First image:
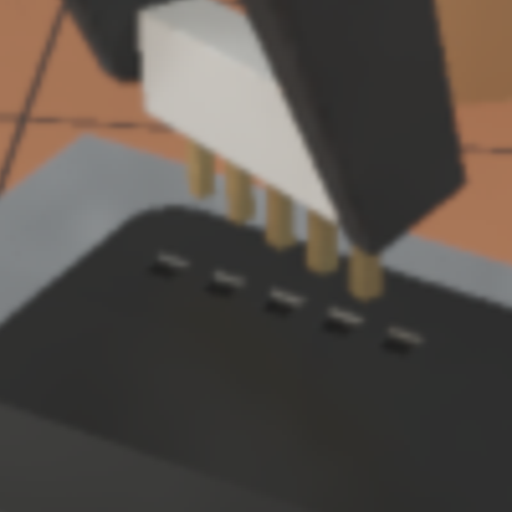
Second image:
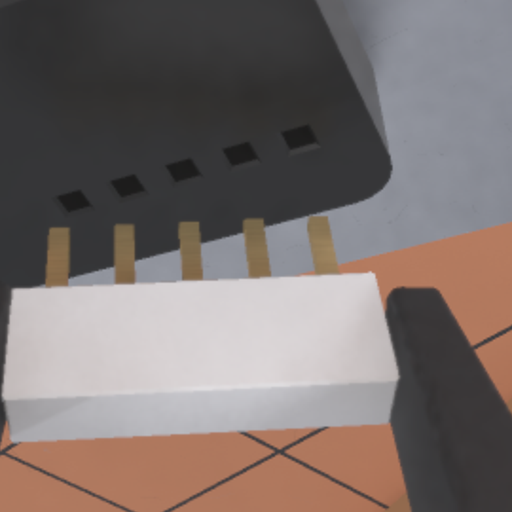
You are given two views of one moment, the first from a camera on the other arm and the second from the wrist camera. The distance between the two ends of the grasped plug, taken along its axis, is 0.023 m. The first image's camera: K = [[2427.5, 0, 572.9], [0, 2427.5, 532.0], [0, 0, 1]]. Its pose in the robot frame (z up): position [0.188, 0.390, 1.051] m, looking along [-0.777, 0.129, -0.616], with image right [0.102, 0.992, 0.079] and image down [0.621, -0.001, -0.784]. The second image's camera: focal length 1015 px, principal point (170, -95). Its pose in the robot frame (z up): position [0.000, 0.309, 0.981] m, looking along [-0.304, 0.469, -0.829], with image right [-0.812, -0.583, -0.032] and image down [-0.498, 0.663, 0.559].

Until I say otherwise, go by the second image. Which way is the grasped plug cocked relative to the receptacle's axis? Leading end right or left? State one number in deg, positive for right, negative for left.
-4.3
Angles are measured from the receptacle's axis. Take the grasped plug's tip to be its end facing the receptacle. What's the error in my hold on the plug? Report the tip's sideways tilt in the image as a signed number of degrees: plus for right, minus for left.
-4.3°
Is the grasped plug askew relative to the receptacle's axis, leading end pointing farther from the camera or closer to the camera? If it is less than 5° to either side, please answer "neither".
neither
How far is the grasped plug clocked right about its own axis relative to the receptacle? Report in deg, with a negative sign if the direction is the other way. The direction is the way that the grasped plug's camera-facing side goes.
23.6
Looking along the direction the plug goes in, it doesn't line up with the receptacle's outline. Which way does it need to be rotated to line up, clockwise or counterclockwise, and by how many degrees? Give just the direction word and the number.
counterclockwise 23.6
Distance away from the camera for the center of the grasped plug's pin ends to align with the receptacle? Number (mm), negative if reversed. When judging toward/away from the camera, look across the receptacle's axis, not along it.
-1.1
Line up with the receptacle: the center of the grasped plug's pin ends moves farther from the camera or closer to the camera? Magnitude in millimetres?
closer, 1.1 mm
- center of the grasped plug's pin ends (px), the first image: (281, 241)
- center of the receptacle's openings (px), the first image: (278, 303)
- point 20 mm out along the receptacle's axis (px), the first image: (279, 157)
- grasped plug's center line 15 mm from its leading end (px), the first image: (278, 125)
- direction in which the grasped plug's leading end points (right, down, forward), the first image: [-0.04, 0.83, 0.56]
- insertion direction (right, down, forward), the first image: [-0.08, 0.78, 0.62]
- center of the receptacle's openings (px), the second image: (182, 173)
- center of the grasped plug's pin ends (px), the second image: (189, 228)
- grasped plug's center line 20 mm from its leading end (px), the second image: (199, 382)
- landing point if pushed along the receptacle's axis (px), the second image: (190, 179)
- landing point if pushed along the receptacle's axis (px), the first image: (281, 297)
